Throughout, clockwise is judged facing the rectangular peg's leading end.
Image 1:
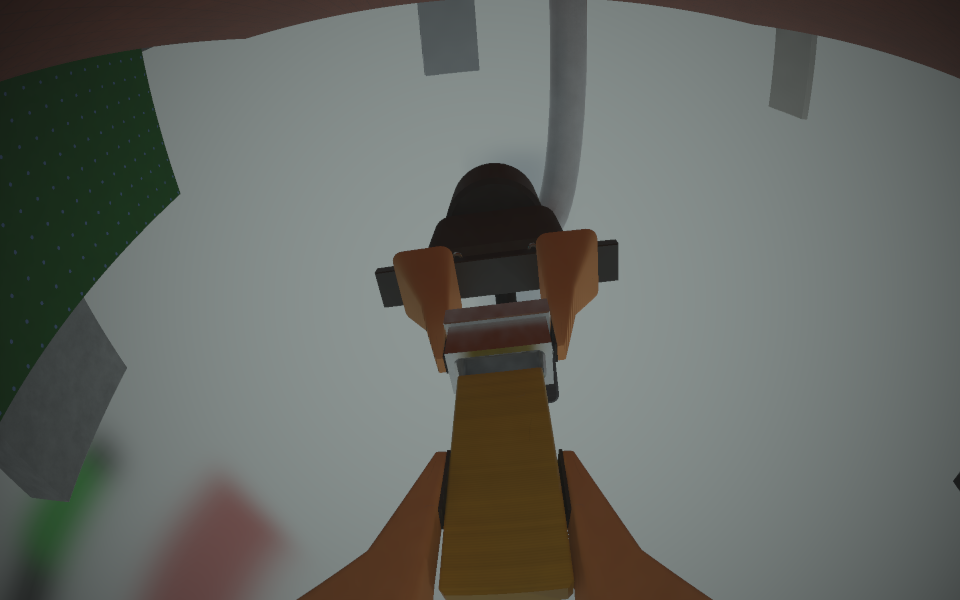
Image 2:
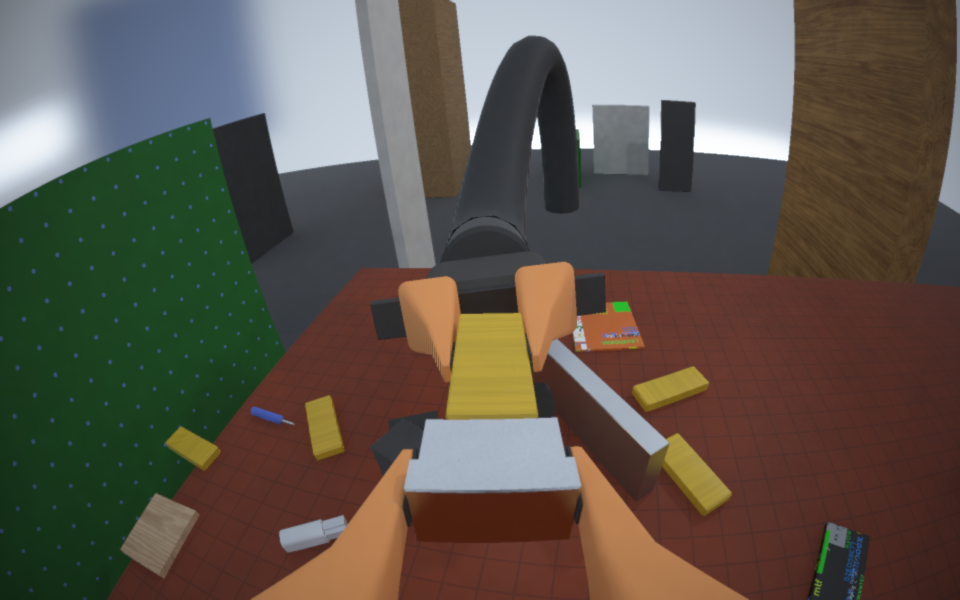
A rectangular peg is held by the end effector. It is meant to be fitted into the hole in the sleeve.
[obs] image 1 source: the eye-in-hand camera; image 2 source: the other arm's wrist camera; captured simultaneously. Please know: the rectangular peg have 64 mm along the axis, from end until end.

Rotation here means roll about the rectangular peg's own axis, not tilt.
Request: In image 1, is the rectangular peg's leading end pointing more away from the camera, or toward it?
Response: Away

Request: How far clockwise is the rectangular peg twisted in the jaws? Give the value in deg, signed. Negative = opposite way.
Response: +6.0

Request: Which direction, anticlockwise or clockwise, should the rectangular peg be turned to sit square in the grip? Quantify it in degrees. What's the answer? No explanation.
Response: Anticlockwise, 6.0°
